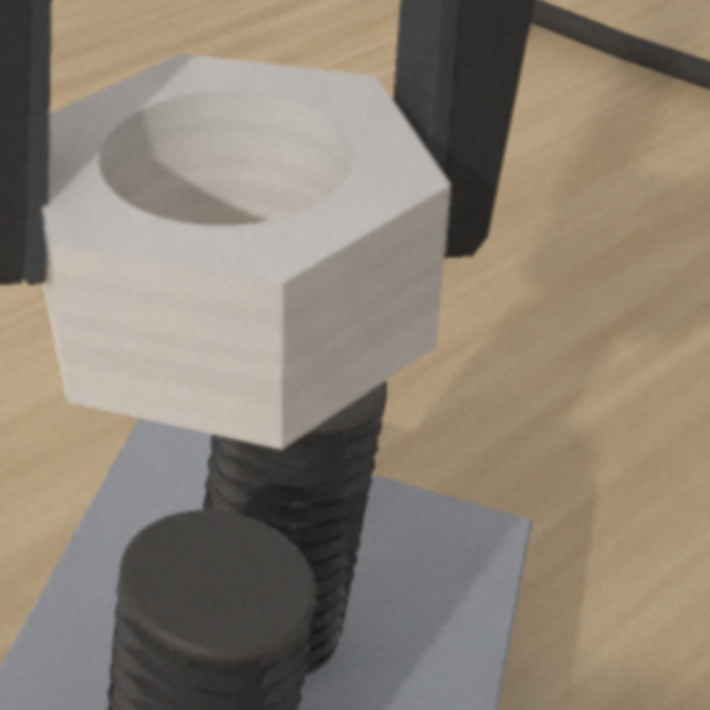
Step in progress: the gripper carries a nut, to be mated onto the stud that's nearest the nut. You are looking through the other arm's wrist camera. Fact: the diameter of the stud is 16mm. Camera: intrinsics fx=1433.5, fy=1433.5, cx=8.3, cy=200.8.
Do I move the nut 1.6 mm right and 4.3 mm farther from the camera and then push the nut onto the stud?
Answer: Not yet. That move goes the wrong way. Tilt the nut's back end 6 deg right and 3 deg farther from the camera, pivoting on its lower end. Shift the nut 1.6 mm right and 4.3 mm closer to the camera. Then push it straight on.
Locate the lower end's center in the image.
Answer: (227, 312)
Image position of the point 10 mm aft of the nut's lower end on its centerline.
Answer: (225, 197)
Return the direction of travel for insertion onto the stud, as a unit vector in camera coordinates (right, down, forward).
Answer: [-0.01, 0.85, 0.53]
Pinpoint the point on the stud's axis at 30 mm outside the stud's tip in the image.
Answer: (257, 258)
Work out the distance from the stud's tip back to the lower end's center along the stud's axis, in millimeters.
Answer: 22.2 mm
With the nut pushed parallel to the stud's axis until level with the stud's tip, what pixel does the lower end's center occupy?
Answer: (202, 533)
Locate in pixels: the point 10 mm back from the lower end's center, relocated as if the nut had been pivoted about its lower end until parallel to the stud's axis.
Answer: (240, 195)
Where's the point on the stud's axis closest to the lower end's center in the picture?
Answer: (245, 350)
